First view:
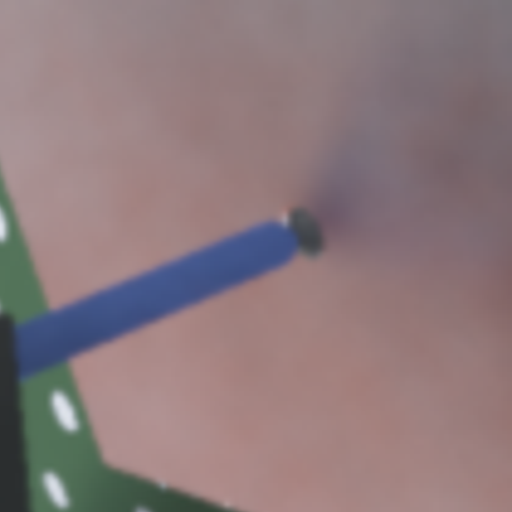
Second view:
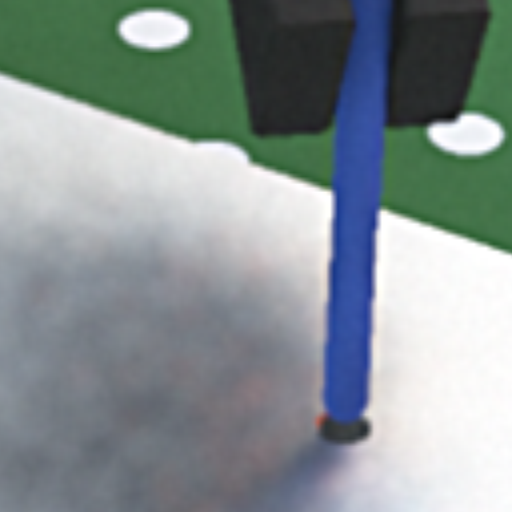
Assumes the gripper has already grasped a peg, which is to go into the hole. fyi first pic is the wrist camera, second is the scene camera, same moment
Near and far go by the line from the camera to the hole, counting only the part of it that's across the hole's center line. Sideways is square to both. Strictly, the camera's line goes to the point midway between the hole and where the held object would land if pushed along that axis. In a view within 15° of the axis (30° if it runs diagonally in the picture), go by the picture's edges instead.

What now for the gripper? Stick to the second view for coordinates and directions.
It's lined up and straight, so slide it straight in.

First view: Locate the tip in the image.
(291, 236)

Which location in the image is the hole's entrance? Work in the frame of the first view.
(302, 232)

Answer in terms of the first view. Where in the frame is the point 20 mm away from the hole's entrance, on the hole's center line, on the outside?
(123, 308)

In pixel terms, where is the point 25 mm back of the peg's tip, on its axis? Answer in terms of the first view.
(62, 334)

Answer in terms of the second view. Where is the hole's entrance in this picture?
(343, 426)

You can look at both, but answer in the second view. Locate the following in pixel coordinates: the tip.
(344, 417)

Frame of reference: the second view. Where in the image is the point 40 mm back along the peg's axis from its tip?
(363, 62)

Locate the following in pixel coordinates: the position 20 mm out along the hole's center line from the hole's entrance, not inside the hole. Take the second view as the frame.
(352, 256)

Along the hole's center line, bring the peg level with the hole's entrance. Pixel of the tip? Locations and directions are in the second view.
(344, 427)

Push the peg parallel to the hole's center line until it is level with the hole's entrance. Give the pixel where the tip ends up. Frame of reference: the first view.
(301, 231)
